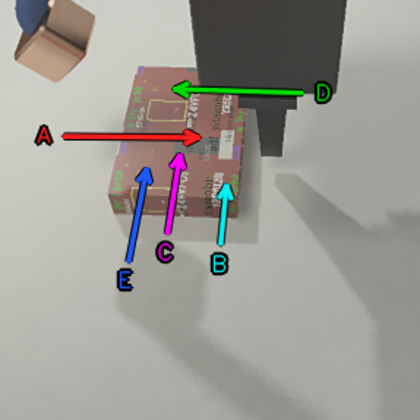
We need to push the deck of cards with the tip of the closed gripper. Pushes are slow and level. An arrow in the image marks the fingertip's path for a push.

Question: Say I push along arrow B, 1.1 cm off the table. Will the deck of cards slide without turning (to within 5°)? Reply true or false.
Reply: false

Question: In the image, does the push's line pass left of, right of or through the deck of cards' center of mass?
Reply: Right of it

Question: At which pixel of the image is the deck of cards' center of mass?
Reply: [184, 137]

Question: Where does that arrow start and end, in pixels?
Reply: From [220, 243] to [226, 186]
